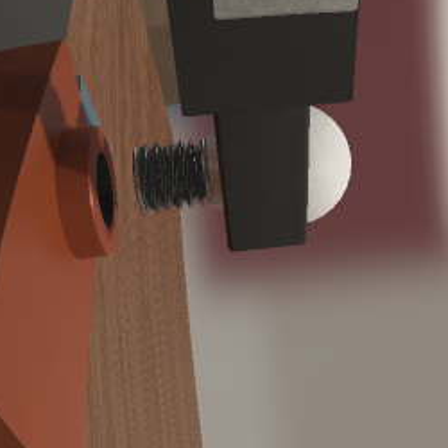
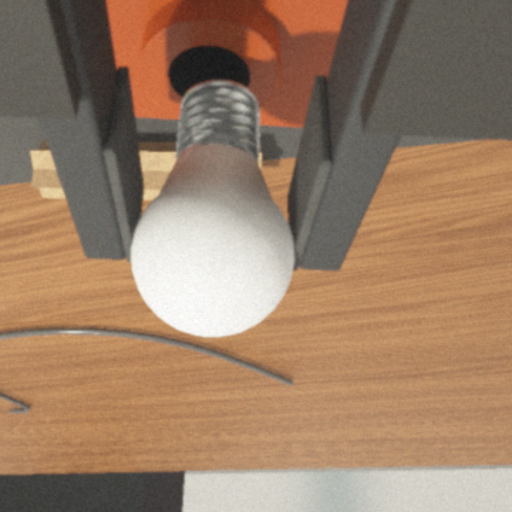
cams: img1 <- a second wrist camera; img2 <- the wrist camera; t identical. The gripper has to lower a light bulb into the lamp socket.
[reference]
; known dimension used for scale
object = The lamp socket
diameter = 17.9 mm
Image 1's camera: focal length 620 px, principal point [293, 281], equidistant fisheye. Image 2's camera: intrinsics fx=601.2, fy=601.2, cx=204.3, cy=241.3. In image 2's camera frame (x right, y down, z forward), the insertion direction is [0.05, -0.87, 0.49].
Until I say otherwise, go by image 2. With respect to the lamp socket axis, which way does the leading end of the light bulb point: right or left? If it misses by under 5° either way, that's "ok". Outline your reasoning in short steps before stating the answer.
Leading end at [220, 106]
50 mm back along its center line: [208, 329]
If it were straight, that would be at [208, 329]
The difference has a component of 0.0 px left
At about 5.89 px/mm, that's 0.0 / 5.89 = 0.0 mm
Its tail end leans asin(0.0 / 50) = 0° that way
=> ok
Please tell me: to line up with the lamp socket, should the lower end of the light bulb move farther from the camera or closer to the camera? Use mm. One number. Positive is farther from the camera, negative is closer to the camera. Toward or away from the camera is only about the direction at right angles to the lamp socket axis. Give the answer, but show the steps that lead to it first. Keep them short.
Image 2: leading end at [220, 106], lamp socket at [209, 77]
Image 1: leading end at [138, 179], lamp socket at [105, 190]
Let g be the gap along the axis, d the offset away from image 2's camera, and s the offset to the right in image 2
s ≈ 2.7 mm
In image 2 it looks 5.8 mm out along the axis: 0.71 g + 0.71 d - 0.01 s = 5.8
In image 1 it looks 8.1 mm out along the axis: 0.98 g + 0.13 d + 0.15 s = 8.1
Solving: g = 7.8 mm, d = 0.4 mm
=> -0.4
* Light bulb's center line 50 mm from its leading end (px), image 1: [348, 158]
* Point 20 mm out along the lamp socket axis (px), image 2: [204, 150]
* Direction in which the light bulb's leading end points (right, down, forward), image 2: [0.05, -0.87, 0.49]
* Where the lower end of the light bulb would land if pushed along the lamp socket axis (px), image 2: [221, 79]
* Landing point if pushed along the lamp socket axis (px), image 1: [106, 183]
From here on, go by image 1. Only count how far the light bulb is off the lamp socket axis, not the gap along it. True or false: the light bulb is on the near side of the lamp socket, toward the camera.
False
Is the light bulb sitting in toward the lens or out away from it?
out
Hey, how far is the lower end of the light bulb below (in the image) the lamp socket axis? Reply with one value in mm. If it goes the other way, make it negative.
-1.4
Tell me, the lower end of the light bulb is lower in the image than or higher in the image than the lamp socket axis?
Higher
